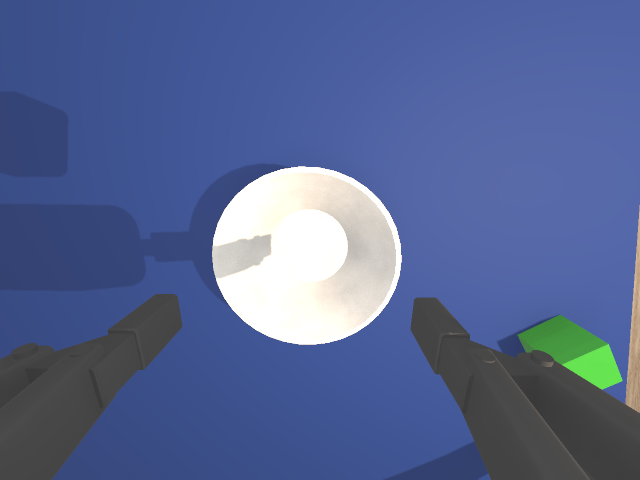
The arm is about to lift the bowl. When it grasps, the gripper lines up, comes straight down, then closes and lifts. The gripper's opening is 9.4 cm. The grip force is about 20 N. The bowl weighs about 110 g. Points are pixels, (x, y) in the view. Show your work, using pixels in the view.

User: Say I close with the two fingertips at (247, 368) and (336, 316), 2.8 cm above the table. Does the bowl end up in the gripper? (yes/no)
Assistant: Way in: a finger hits the bowl at (344, 334).
Answer: no
